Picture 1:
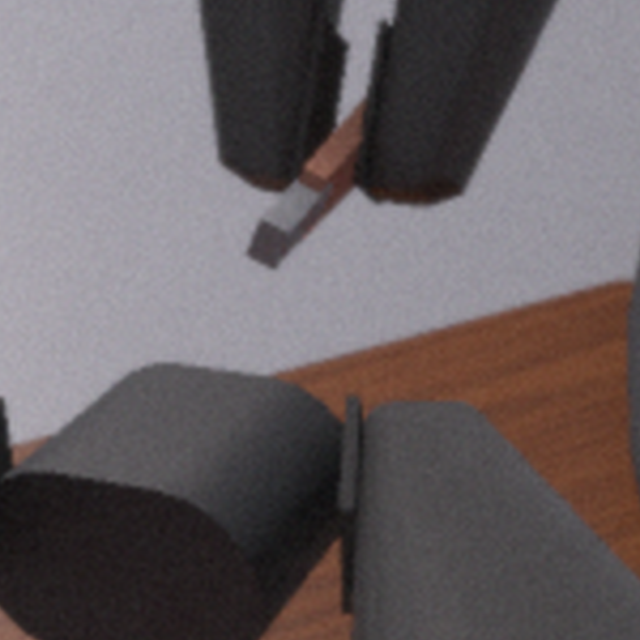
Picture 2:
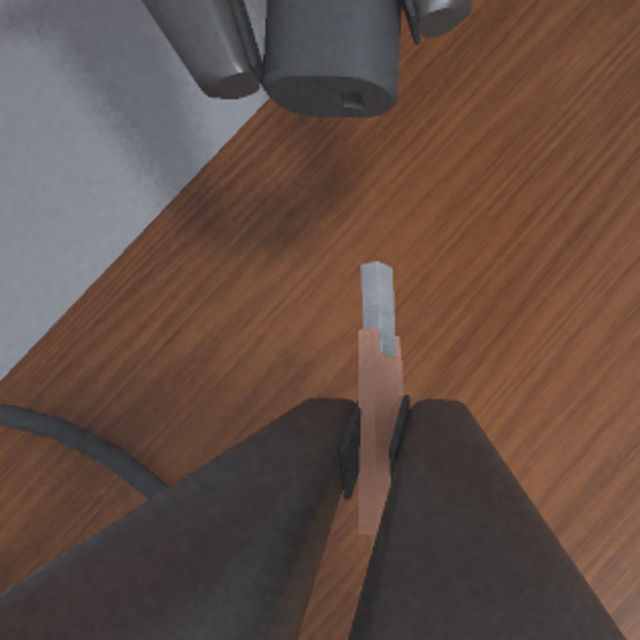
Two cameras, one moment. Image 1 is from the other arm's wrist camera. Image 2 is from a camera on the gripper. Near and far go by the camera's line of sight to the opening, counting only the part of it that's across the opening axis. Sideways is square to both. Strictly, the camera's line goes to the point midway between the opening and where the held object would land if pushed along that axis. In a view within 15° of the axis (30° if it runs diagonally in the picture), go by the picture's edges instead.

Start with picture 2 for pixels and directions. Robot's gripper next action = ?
Tilt the gripped piece's back end 4.9° to the left, pivoting on its tip. Turn it 24.5° clockwise, as seen from its back end. Shift the gripped piece 4.2 mm to the left and 6.0 mm away from the viewer. Then guide it straight in.
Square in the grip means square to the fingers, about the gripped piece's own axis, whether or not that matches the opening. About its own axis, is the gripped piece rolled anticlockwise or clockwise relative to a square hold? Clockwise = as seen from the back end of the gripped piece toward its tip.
Anticlockwise
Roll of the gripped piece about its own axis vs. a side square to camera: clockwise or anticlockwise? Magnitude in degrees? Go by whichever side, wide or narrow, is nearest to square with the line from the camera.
Can't tell exactly from this view: somewhere between 14.0° anticlockwise and 48.0° anticlockwise. I'd look again from closer, or from another side.
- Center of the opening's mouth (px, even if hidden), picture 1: (194, 452)
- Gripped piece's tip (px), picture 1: (266, 244)
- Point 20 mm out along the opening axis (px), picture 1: (311, 336)
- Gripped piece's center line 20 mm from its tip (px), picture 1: (340, 164)
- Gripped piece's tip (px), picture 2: (376, 266)
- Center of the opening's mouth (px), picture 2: (351, 100)
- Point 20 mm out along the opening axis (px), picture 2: (344, 245)
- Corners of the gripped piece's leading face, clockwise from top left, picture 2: (360, 264), (377, 260), (392, 268), (375, 271)
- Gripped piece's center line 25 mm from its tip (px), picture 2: (385, 462)
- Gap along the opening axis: 24.3 mm
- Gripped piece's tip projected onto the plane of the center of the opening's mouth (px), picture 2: (385, 80)
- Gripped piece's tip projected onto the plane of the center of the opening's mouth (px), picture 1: (113, 369)
